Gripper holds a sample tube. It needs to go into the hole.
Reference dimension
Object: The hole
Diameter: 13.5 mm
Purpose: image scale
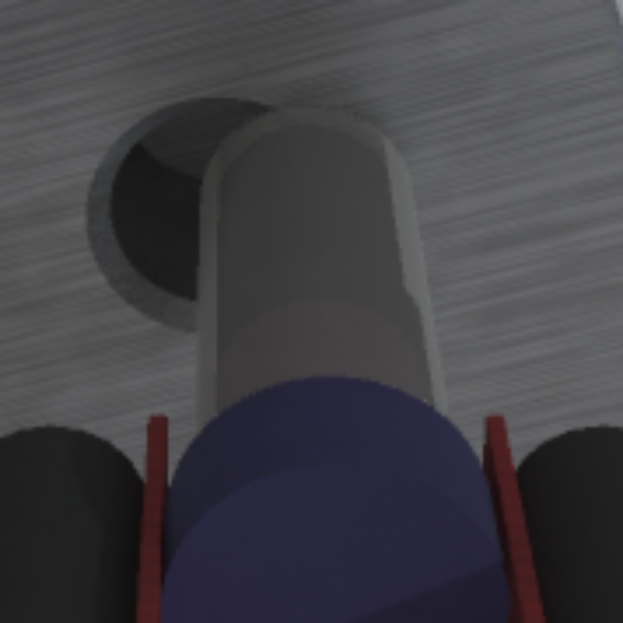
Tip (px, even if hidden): (306,194)
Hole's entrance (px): (219,218)
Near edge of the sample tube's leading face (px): (304,107)
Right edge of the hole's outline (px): (329,215)
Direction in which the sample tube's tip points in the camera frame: [0.00, -0.34, 0.94]
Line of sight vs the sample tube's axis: 26°
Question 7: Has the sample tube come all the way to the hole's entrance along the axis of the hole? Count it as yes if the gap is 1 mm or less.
Yes
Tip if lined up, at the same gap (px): (219,221)
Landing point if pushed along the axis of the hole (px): (305,192)
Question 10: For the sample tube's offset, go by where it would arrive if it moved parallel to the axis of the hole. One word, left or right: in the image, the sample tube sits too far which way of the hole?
right
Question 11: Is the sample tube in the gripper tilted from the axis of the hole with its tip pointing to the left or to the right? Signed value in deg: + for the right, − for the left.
0
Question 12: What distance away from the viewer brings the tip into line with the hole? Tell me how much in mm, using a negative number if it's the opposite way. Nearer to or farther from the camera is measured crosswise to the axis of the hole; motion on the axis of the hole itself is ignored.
1.6
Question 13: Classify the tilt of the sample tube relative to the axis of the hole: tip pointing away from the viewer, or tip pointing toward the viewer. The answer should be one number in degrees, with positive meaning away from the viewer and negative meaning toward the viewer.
1
